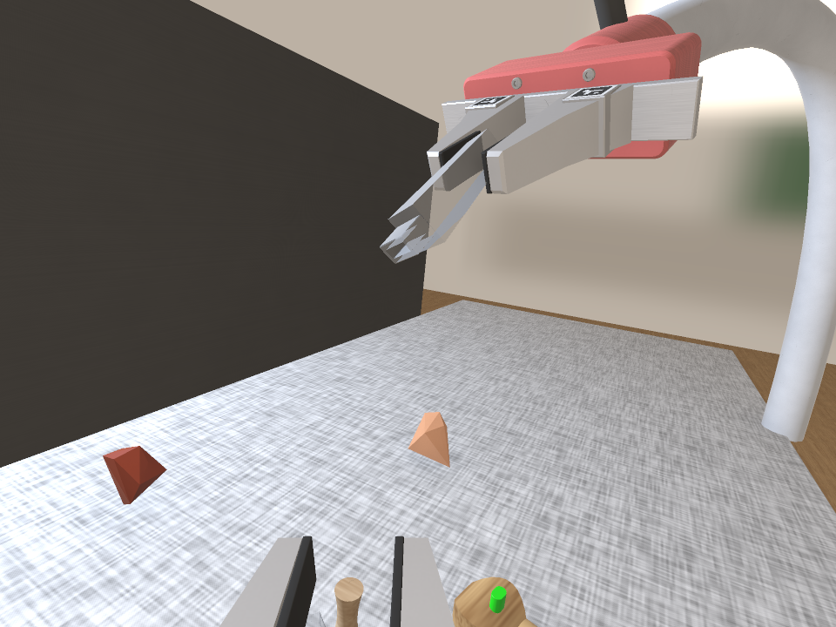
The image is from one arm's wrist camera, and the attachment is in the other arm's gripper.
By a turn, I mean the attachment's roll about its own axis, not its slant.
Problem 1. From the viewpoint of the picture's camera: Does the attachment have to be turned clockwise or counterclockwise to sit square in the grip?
Clockwise
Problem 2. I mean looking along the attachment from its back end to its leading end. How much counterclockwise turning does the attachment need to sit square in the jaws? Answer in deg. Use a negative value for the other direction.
26.5
